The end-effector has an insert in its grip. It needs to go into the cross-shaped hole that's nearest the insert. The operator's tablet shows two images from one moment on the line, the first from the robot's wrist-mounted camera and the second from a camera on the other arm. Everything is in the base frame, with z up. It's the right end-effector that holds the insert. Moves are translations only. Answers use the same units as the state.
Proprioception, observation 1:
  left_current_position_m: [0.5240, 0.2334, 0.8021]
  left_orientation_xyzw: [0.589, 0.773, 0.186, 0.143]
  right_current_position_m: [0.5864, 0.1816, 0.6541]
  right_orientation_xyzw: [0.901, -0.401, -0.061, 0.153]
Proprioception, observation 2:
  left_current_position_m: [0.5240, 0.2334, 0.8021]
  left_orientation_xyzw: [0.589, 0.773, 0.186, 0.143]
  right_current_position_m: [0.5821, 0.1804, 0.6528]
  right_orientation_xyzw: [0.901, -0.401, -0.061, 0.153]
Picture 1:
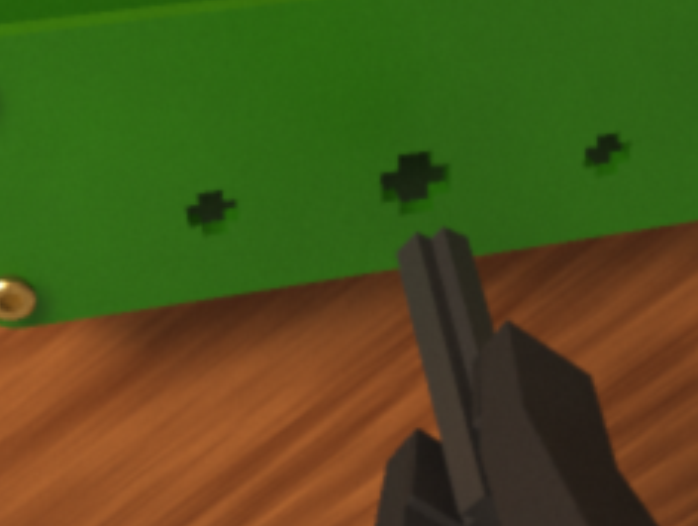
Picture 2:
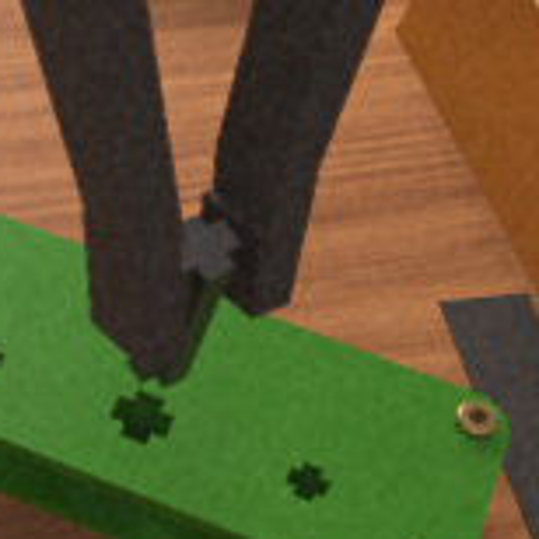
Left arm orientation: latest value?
[0.589, 0.773, 0.186, 0.143]
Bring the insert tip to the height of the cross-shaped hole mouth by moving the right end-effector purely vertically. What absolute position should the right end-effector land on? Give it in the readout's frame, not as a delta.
[0.5821, 0.1804, 0.6375]
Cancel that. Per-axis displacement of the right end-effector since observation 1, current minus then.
[-0.0043, -0.0012, -0.0013]
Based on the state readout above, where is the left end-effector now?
[0.5240, 0.2334, 0.8021]
